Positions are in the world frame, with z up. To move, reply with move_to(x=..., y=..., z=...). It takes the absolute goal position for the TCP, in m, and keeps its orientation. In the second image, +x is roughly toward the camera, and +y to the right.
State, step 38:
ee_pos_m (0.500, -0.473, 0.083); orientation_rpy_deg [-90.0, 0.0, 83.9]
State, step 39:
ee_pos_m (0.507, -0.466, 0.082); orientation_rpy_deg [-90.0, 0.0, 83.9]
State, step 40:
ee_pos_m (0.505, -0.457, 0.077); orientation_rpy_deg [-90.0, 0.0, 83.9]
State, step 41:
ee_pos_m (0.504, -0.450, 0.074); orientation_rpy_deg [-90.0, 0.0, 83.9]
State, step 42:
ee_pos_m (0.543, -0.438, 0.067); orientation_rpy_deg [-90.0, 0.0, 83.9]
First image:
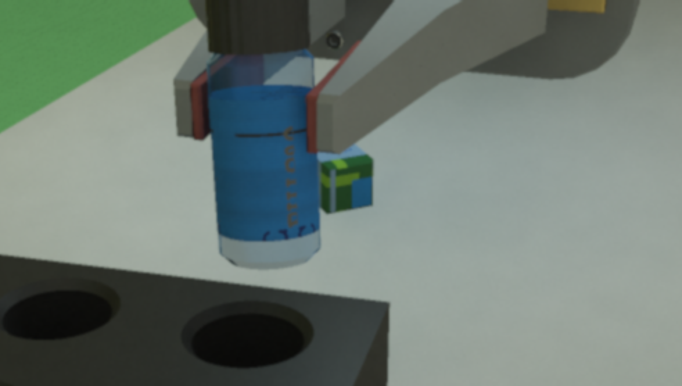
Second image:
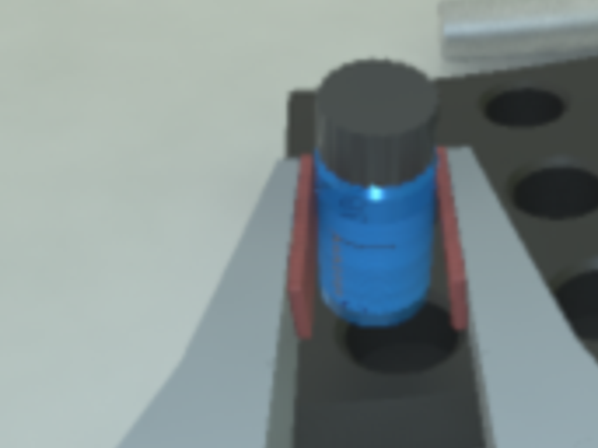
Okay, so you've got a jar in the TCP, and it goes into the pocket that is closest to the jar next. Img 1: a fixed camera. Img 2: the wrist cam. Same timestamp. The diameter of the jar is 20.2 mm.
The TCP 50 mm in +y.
move_to(x=0.543, y=-0.388, z=0.067)
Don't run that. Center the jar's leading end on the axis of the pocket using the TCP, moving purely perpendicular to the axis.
move_to(x=0.540, y=-0.434, z=0.067)
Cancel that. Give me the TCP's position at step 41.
(0.504, -0.450, 0.074)
